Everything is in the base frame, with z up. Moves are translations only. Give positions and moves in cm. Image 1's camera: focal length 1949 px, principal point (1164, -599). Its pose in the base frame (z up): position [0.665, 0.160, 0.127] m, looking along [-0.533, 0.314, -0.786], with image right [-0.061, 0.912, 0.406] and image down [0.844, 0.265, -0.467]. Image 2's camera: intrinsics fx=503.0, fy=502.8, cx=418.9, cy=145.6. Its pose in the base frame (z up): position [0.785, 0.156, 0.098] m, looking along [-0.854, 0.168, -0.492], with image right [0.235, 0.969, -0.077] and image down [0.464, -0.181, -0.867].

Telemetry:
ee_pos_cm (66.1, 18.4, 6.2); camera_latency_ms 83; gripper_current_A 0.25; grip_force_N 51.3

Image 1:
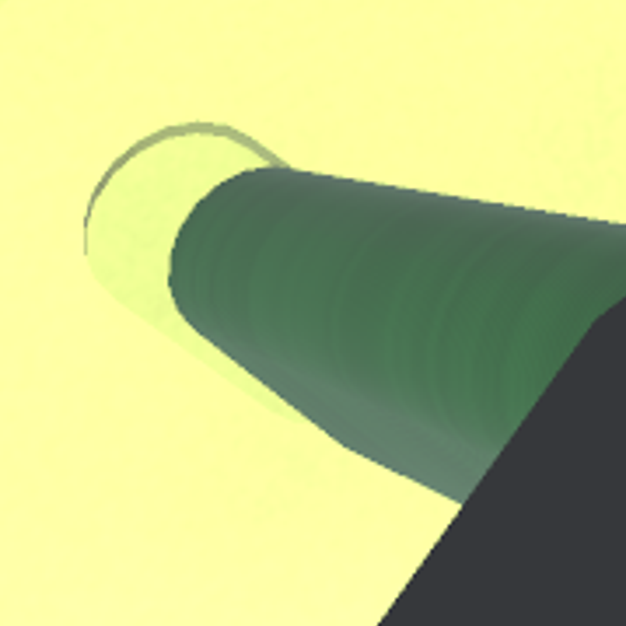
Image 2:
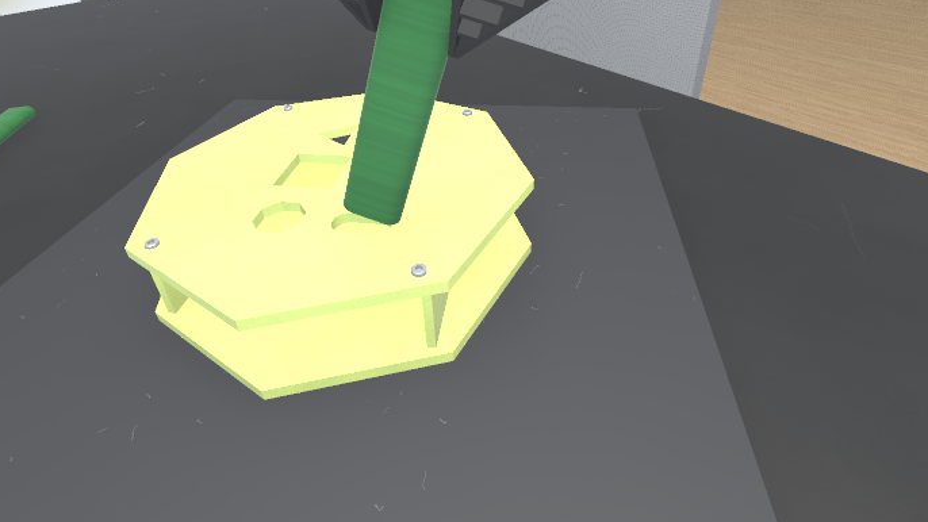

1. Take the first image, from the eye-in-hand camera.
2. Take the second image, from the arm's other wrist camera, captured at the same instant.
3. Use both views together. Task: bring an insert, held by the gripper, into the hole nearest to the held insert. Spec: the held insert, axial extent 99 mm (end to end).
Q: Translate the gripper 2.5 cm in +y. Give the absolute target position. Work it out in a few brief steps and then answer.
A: Now at (66.1, 18.4, 6.2)
Move by (0.0, 2.5, 0.0)
x: 66.1 + 0.0 = 66.1
y: 18.4 + 2.5 = 20.9
z: 6.2 + 0.0 = 6.2
Answer: (66.1, 20.9, 6.2)
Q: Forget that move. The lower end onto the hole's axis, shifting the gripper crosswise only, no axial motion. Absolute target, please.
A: (65.9, 18.0, 6.2)
